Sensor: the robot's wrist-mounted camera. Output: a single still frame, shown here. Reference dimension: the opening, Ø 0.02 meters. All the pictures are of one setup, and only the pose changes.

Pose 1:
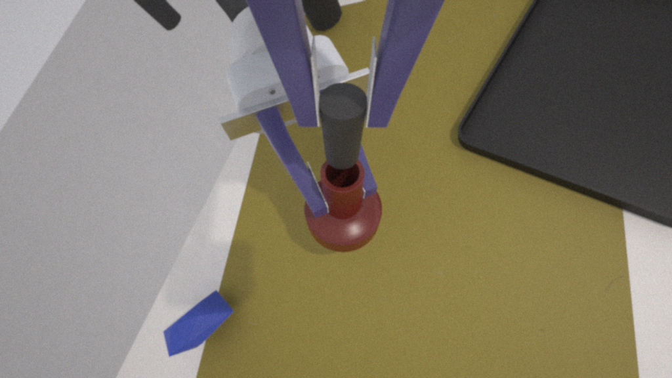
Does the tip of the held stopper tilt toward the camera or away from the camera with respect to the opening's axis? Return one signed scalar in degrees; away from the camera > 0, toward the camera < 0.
0

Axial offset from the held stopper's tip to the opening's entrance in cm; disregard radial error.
1.03 cm

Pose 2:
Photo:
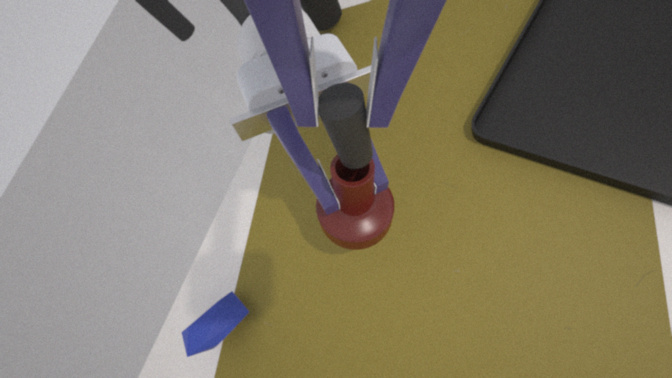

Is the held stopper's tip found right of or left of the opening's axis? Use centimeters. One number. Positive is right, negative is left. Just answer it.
+0.25

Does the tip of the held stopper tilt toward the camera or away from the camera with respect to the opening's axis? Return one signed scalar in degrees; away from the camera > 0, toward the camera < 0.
0

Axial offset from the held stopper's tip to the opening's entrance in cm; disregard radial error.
0.83 cm

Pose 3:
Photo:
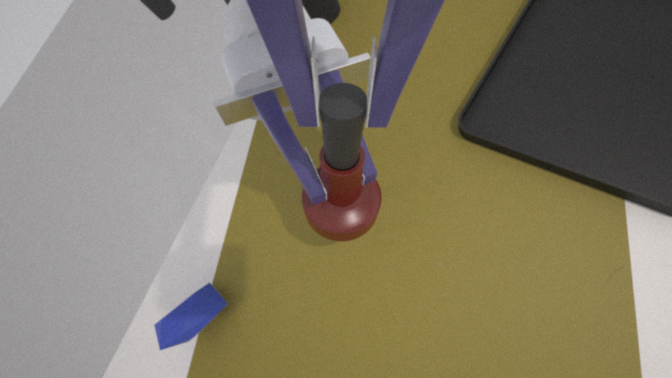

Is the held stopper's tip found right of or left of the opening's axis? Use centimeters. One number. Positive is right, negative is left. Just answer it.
0.00

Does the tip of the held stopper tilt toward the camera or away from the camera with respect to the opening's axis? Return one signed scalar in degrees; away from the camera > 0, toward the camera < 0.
0

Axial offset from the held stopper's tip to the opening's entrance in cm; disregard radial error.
0.09 cm

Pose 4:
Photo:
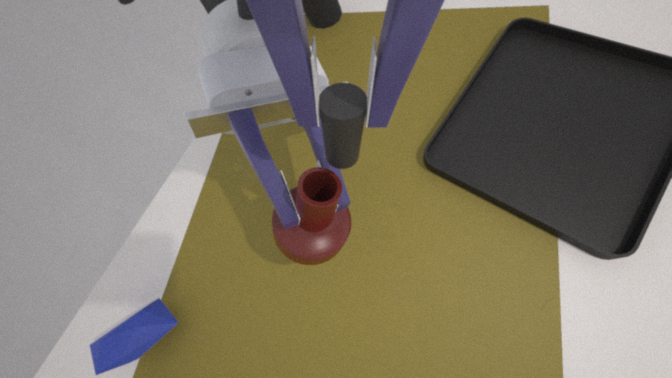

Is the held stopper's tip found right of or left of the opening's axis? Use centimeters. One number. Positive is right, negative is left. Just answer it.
+0.73

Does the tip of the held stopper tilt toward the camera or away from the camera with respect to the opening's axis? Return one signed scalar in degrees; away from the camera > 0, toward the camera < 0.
+3

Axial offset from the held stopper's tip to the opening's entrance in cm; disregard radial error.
1.29 cm

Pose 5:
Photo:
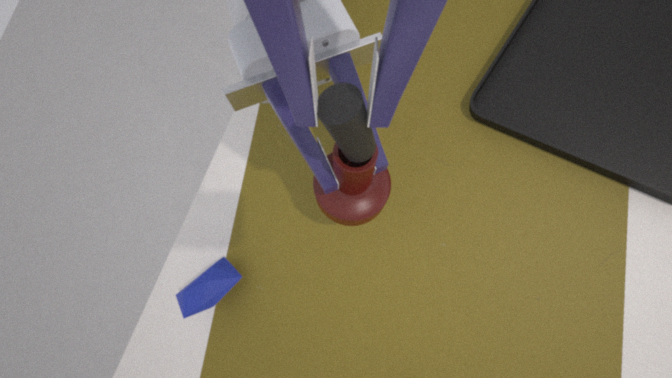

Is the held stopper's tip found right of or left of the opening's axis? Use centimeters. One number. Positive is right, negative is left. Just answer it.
+0.19

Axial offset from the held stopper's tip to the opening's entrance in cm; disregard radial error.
0.33 cm

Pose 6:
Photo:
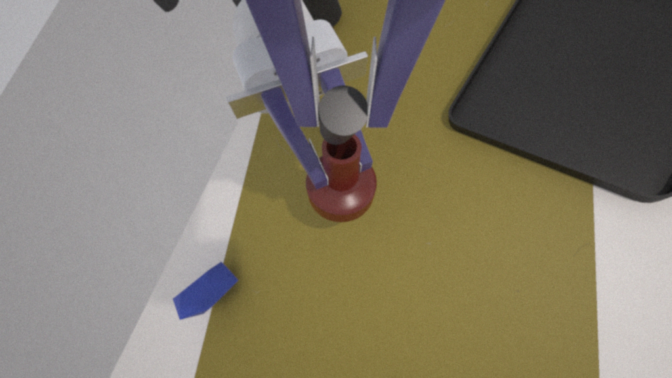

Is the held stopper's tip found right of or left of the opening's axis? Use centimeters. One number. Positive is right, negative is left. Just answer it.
-0.33

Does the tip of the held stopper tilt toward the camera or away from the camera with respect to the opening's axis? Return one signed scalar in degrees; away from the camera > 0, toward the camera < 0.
+26

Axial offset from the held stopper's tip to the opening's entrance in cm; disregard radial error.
2.36 cm

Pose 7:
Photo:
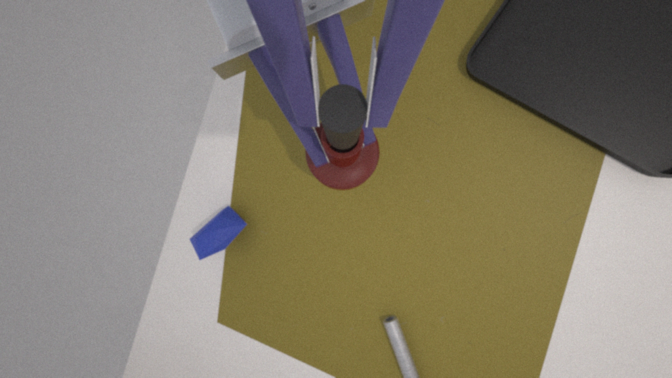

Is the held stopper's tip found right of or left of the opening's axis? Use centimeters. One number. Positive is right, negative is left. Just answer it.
0.00

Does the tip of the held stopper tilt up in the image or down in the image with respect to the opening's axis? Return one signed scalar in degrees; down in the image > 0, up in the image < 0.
0

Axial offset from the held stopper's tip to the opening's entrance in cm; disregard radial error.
Can't tell exactly when looking along the axis: roughly 0.00 to 1.60 cm. A look from the side would help.

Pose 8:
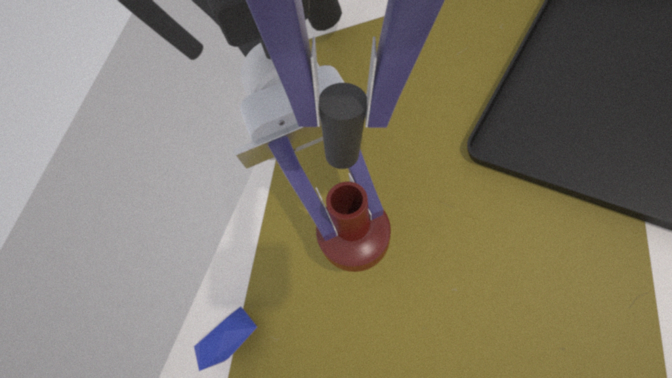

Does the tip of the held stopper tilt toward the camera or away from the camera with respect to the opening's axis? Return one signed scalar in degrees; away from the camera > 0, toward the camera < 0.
+2

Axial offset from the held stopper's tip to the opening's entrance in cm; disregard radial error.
2.62 cm
